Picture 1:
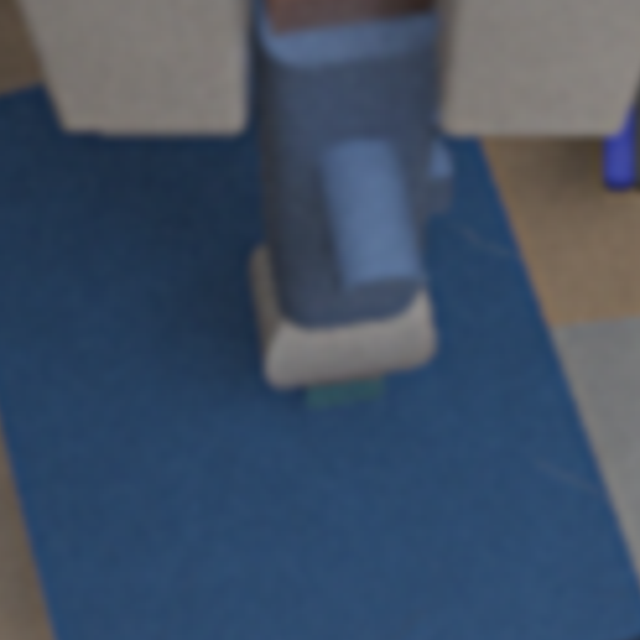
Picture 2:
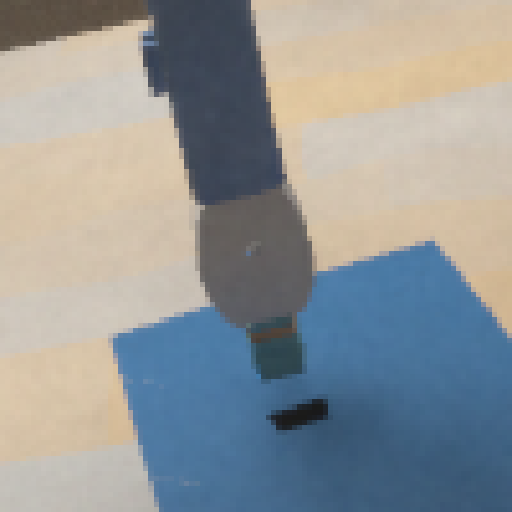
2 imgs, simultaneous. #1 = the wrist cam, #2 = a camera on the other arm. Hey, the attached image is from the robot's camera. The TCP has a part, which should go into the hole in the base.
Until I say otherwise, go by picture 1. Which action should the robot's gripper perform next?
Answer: Twist the part 7.2° counterclockwise, as seen from its top. Shift the part 1.5 mm left and 4.4 mm farther from the camera. Then guide it straight in.
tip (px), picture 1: [341, 384]
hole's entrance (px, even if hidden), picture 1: [320, 342]
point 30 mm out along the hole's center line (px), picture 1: [316, 162]
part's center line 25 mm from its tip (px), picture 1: [342, 242]
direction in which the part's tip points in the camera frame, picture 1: [-0.03, 0.40, 0.92]
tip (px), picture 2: [282, 369]
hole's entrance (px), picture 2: [300, 415]
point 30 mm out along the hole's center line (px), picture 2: [238, 145]
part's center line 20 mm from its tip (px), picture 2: [241, 196]
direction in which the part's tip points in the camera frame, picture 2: [0.11, 0.79, 0.61]
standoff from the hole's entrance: 2.9 mm
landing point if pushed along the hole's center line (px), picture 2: [287, 392]
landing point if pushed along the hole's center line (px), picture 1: [341, 398]
